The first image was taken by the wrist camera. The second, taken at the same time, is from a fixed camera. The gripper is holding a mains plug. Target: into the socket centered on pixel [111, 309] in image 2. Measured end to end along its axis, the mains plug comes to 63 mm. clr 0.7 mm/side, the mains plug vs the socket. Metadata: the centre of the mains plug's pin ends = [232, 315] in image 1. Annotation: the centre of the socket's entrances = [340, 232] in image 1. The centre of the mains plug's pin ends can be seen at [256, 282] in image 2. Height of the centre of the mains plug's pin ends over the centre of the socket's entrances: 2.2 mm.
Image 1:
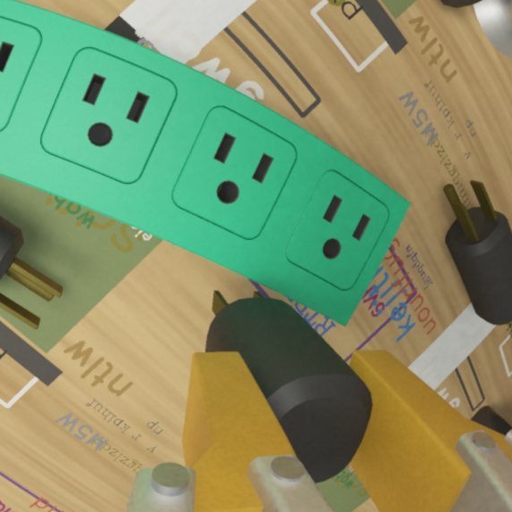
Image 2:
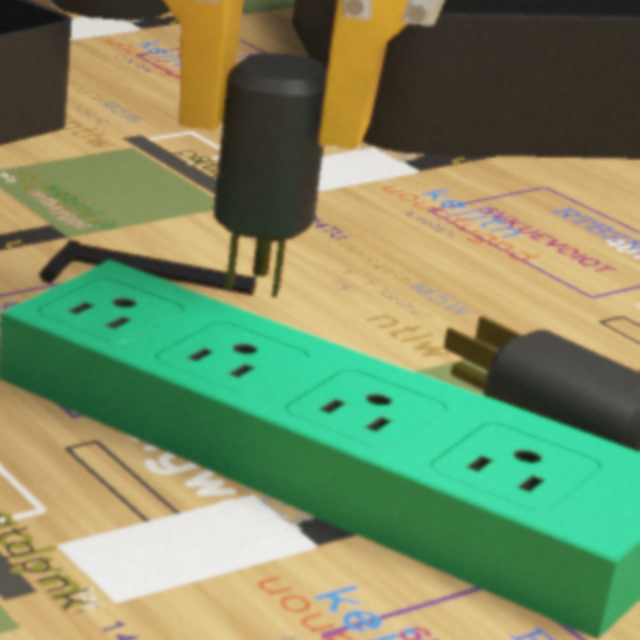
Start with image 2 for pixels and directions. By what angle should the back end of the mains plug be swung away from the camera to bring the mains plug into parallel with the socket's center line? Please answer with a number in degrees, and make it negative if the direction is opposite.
0
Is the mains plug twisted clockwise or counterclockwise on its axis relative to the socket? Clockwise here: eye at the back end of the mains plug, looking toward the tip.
counterclockwise
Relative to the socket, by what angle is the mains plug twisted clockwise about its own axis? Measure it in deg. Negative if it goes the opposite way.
-22
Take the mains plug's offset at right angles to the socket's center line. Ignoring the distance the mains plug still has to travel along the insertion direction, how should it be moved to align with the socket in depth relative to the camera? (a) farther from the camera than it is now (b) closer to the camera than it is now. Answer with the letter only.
b
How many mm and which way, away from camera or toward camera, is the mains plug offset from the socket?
20.8 mm away from the camera.
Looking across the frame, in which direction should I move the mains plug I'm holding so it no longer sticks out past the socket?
To the left.
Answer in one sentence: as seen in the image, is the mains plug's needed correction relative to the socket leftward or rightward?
Its needed correction is leftward.
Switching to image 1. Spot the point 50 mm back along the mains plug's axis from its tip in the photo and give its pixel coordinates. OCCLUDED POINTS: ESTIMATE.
[293, 407]
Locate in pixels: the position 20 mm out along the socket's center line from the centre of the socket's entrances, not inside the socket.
[373, 249]
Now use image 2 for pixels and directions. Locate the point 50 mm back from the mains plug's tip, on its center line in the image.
[275, 112]
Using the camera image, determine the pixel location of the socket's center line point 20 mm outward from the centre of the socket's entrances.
[116, 242]
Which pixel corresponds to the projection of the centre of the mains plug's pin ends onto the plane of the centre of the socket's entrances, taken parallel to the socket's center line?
[255, 289]
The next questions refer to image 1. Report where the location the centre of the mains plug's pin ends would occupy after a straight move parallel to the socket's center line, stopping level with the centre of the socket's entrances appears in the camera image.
[231, 313]
